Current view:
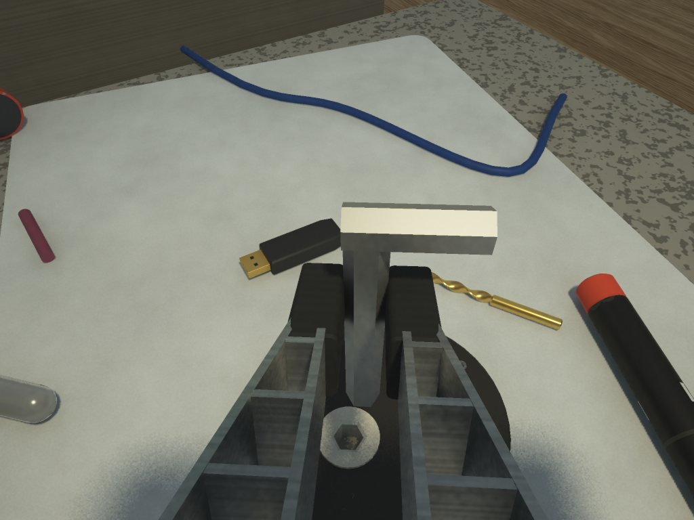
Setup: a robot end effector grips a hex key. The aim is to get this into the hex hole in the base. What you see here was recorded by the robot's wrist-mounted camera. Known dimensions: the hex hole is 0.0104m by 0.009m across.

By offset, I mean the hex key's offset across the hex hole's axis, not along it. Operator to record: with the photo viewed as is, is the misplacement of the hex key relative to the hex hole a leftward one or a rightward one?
Rightward
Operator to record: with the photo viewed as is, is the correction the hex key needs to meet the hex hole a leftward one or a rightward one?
Leftward
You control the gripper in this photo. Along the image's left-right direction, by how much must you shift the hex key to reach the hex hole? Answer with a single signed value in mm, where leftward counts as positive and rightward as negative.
+4 mm
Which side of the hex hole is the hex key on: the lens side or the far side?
the lens side
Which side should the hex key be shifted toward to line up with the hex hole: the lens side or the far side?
the far side
